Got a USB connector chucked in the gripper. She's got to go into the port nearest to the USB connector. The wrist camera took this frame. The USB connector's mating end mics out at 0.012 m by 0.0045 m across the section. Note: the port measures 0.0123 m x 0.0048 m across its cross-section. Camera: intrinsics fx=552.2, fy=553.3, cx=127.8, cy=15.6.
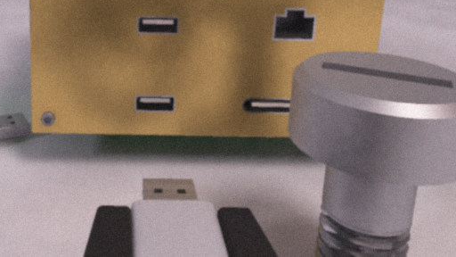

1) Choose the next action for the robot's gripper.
It's lined up and straight, so slide it straight in.
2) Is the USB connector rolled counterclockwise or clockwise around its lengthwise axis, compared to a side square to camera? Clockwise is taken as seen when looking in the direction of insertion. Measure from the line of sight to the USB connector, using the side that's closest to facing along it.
Clockwise
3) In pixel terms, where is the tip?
[167, 186]
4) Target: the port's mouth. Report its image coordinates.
[155, 103]
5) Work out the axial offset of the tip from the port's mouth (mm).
51
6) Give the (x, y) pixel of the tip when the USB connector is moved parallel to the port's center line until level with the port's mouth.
[154, 104]
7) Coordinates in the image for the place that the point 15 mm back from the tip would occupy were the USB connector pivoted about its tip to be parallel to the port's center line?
[173, 224]
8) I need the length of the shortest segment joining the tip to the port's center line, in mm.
0
